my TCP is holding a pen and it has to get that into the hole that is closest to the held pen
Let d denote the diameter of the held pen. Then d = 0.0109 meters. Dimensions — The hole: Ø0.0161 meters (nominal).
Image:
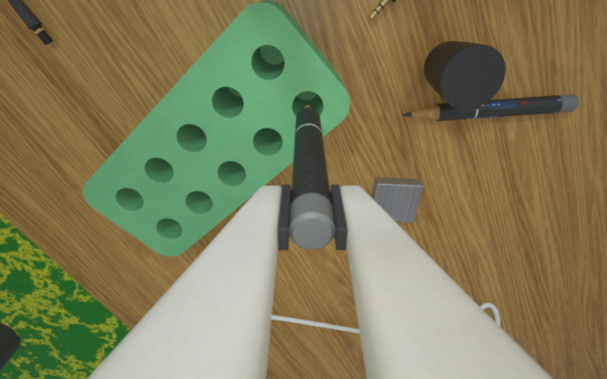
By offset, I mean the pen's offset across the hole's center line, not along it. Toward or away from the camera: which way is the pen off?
Toward the camera
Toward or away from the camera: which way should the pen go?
Away from the camera
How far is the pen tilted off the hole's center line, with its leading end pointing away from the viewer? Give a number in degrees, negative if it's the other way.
0.3
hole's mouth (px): (307, 106)
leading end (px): (307, 105)
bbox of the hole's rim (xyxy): [292, 91, 323, 121]
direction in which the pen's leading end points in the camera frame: [0.00, -0.49, 0.87]
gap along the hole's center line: 3.5 mm
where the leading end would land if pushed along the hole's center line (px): (307, 103)
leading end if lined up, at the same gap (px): (307, 108)
